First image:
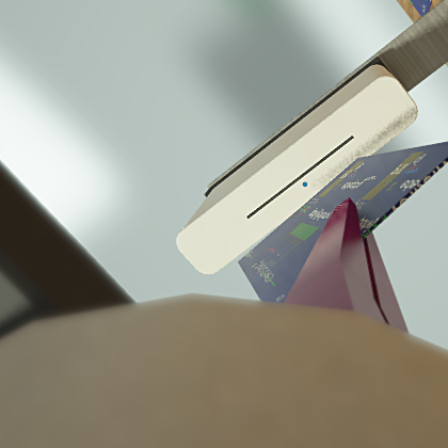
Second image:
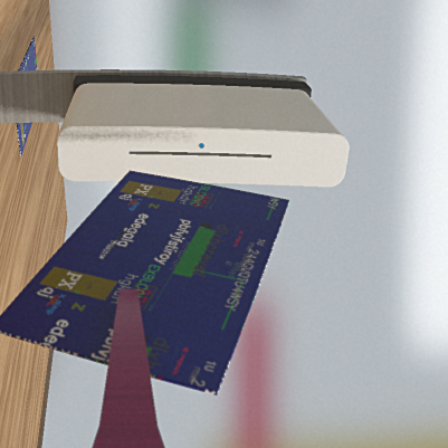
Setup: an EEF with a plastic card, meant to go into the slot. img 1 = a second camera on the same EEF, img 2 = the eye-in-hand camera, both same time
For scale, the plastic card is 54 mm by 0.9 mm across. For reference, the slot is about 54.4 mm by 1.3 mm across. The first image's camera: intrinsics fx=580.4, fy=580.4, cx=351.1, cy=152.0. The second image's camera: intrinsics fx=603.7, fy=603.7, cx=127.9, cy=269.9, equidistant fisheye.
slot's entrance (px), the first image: (299, 177)
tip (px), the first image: (300, 209)
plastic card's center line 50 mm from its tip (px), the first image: (334, 215)
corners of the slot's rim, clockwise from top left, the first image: (248, 215), (350, 136), (352, 139), (250, 217)
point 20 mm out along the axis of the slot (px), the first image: (295, 191)
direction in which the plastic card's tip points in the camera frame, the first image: [-0.26, 0.06, 0.96]
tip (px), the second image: (207, 185)
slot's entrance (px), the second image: (201, 154)
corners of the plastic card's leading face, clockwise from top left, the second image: (133, 170), (285, 198), (285, 201), (133, 173)
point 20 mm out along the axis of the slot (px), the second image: (205, 175)
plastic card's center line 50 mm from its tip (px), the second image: (153, 269)
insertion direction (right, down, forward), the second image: [0.02, -0.54, 0.84]
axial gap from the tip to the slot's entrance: 35.1 mm
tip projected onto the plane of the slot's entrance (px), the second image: (198, 146)
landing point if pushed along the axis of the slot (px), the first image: (306, 181)
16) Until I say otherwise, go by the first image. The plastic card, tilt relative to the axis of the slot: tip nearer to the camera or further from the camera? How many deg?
further, 19°
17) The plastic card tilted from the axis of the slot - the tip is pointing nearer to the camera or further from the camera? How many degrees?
further, 19°
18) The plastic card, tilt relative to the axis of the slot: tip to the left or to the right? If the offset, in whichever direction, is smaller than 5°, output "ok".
left
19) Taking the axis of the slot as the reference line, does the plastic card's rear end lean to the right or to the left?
right
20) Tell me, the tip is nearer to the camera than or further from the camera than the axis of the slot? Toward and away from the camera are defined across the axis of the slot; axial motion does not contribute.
further
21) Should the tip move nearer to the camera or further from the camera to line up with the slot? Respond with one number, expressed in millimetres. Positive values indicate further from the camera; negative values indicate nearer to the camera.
-1.0
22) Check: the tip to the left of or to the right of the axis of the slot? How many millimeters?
right, 3.0 mm
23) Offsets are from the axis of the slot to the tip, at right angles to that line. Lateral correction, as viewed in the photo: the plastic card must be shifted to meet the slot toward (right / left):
Left
